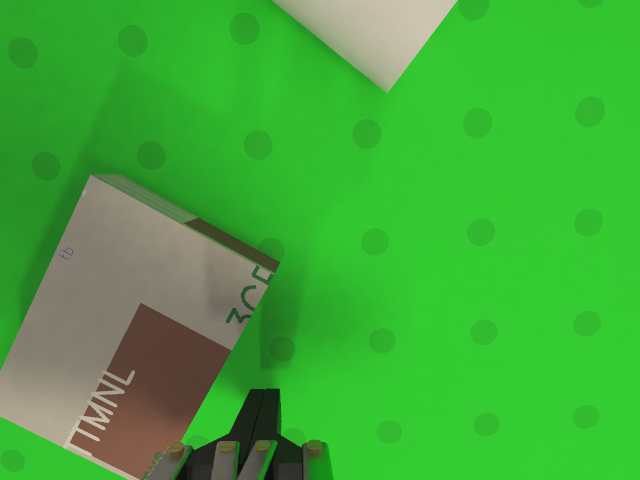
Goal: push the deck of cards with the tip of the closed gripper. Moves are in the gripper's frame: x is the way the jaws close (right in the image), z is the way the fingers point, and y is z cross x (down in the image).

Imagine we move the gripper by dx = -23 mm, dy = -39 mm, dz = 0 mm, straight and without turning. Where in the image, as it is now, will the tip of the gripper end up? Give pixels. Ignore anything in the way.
[197, 310]

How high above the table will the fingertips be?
9 mm

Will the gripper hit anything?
Yes

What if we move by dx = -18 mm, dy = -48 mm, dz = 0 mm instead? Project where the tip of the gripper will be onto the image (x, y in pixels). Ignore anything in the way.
[210, 287]

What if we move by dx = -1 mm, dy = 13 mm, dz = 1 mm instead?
[265, 434]

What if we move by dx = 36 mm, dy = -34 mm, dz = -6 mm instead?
[360, 324]

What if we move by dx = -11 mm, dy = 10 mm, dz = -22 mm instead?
[224, 471]

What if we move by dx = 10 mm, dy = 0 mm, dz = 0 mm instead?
[290, 405]
